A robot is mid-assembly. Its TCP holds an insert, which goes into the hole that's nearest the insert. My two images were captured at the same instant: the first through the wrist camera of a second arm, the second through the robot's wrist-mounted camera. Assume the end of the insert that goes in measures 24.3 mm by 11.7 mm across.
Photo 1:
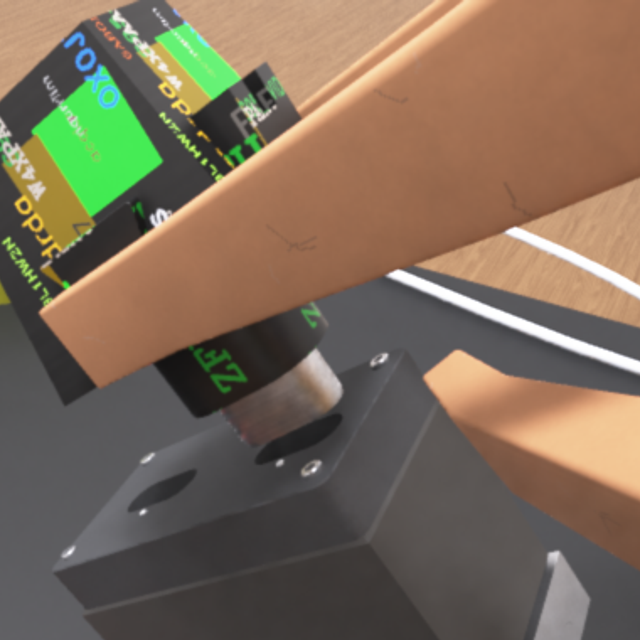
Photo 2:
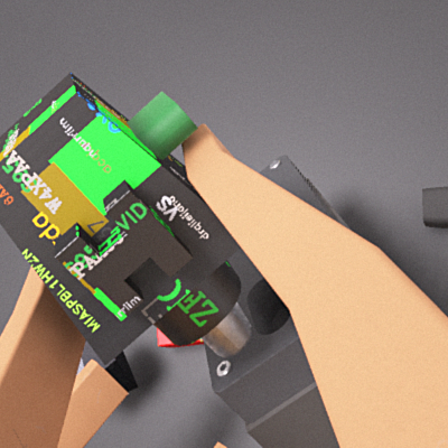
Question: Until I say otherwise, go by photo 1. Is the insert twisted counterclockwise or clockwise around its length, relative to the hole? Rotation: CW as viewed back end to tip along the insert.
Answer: Counterclockwise
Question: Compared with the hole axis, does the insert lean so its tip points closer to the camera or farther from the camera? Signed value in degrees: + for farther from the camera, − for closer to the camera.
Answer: 0
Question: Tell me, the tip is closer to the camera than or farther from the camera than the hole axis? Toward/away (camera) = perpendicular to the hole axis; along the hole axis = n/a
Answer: Closer
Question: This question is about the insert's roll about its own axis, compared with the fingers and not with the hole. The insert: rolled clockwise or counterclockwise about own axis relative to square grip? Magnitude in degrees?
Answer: 10° counterclockwise
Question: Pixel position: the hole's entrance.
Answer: [297, 439]
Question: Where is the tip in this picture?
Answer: [294, 418]
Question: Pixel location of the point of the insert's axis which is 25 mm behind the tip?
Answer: [221, 317]
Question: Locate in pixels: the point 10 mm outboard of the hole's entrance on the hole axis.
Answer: [271, 403]
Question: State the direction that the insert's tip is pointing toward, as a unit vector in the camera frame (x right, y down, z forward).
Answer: [0.57, 0.75, 0.33]
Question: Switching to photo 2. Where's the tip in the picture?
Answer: [228, 327]
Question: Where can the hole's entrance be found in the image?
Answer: [268, 303]
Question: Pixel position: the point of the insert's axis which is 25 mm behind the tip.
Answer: [167, 265]
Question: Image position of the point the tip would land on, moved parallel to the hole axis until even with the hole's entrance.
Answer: [248, 347]
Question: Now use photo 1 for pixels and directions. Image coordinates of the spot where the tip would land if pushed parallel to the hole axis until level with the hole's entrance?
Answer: [318, 452]
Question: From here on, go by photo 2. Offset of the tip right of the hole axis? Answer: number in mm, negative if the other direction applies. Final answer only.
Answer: -12
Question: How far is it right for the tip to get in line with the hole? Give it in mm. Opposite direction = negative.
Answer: 12
